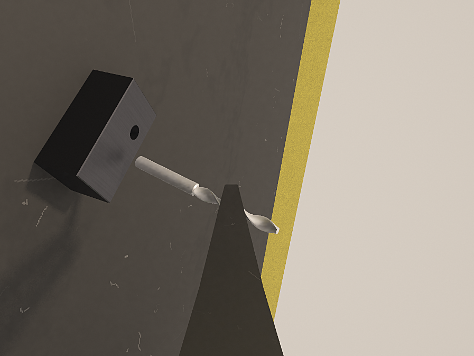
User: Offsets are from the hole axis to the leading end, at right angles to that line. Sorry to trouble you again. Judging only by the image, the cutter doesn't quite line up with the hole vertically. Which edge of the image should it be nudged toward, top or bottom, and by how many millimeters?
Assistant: Top, 10.4 mm

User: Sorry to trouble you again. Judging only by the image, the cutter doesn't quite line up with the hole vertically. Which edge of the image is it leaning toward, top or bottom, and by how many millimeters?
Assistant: Bottom, 10.4 mm

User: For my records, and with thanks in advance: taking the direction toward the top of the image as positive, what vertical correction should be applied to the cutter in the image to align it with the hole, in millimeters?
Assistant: +10.4 mm

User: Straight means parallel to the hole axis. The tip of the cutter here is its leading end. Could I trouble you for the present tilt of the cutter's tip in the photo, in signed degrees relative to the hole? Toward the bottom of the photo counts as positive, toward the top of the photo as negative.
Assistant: -9°

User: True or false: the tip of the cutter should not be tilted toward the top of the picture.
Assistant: True
